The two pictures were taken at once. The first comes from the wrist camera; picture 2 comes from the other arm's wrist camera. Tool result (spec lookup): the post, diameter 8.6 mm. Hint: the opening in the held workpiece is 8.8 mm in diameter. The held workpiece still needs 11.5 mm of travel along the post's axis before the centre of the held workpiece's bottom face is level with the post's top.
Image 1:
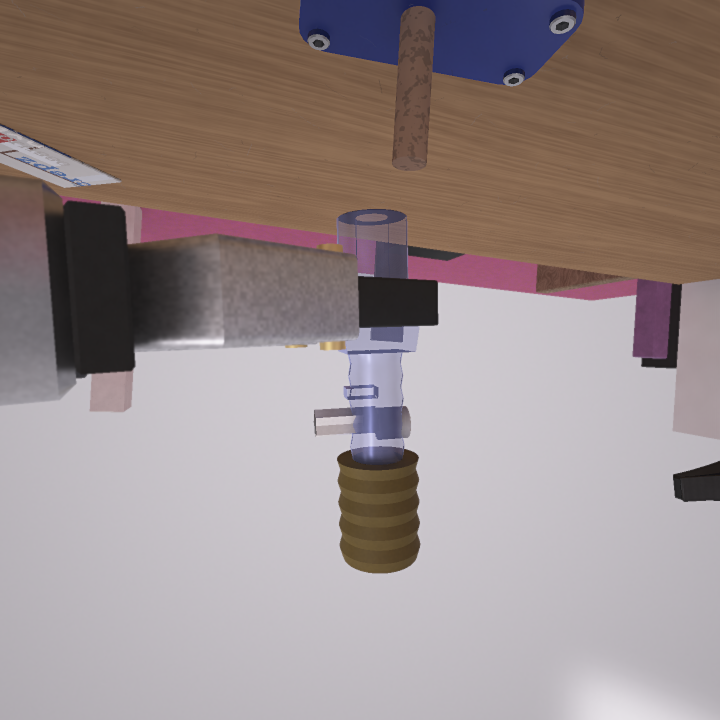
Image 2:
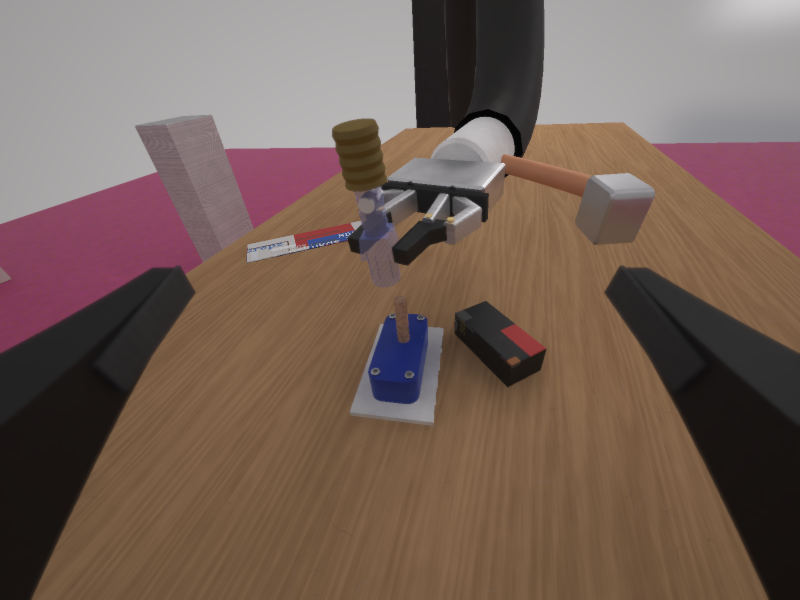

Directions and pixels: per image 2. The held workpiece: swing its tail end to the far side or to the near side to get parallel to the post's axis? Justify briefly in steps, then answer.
Leading end at (386, 278)
50 mm back along its center line: (371, 208)
If it were straight, that would be at (378, 205)
The difference has a component of 2.6 px to the near side
At about 0.63 px/mm, that's 2.6 / 0.63 = 4.1 mm
Its tail end leans asin(4.1 / 50) = 5° that way, so its leading end points to the far side
Answer: Far side
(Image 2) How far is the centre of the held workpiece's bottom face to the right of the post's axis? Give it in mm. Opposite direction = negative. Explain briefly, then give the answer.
Leading end at (386, 278), post at (400, 299)
Gap along the axis ≈ 11.5 mm
Pushed straight on, it lands at (388, 292)
Its miss has a component of 11.0 px left
Scale that way ≈ 1.49 px/mm
Offset = 11.0 / 1.49 = 7.4 mm
Answer: -7.4
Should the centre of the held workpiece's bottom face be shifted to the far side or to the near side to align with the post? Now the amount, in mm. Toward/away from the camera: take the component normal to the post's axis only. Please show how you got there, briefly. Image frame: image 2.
Image 2: leading end at (386, 278), post at (400, 299)
Image 1: leading end at (371, 217), post at (409, 163)
Let g be the gap along the axis, d the offset away from image 2's camera, and s the offset to the right in image 2
s ≈ -7.4 mm
In image 2 it looks 14.5 mm out along the axis: 0.8 g + 0.59 d + 0.01 s = 14.5
In image 1 it looks -9.1 mm across the axis (right is positive): -1.0 d + 0.01 s = -9.1
Solving: g = 11.6 mm, d = 9.0 mm
Answer: Near side, 9.0 mm
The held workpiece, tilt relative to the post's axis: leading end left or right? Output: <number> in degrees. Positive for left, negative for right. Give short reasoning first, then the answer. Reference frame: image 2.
Leading end at (386, 278)
50 mm back along its center line: (371, 208)
If it were straight, that would be at (378, 205)
The difference has a component of 6.5 px left
At about 1.77 px/mm, that's 6.5 / 1.77 = 3.7 mm
Its tail end leans asin(3.7 / 50) = 4° that way, so its leading end points right
Answer: -4
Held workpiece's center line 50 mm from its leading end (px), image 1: (376, 402)
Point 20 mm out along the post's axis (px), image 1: (404, 244)
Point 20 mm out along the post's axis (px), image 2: (397, 273)
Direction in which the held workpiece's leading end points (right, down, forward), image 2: [0.14, 0.74, 0.66]
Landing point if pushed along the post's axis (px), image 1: (374, 174)
